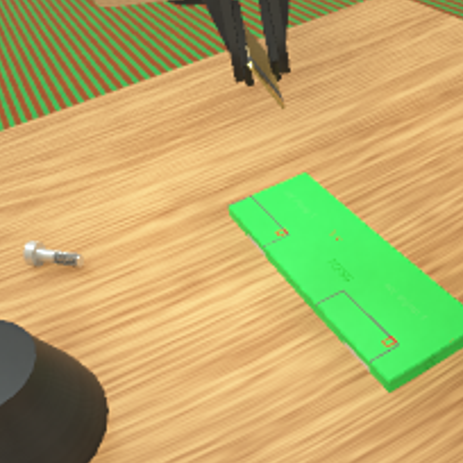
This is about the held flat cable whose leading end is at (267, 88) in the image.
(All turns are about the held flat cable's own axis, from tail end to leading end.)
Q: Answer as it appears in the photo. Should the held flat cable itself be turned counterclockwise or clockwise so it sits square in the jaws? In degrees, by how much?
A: clockwise, 27.8°
